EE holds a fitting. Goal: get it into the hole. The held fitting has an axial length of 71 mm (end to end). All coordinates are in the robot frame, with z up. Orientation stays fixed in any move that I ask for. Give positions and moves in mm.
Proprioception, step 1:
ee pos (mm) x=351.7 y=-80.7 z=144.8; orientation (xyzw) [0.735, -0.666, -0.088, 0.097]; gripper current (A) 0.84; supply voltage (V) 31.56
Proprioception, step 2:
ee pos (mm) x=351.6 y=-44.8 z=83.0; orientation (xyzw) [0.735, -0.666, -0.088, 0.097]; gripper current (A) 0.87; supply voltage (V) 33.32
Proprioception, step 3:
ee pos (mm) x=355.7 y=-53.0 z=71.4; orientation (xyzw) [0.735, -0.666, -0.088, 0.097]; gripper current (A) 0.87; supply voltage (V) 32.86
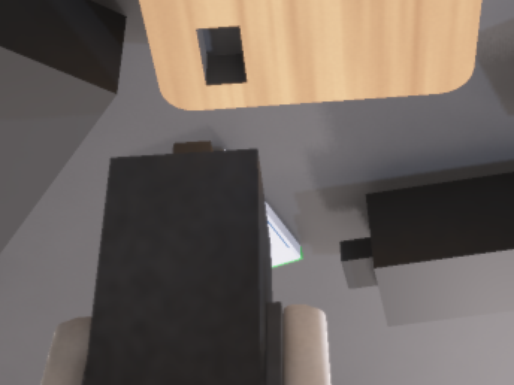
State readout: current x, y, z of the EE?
x=355.7 y=-53.0 z=71.4
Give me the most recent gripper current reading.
0.87 A
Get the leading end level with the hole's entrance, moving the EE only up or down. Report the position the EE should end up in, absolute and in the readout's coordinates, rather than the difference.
x=355.7 y=-53.0 z=46.1
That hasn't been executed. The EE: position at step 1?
x=351.7 y=-80.7 z=144.8
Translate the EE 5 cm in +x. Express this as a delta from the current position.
x=50.0 y=0.0 z=0.0
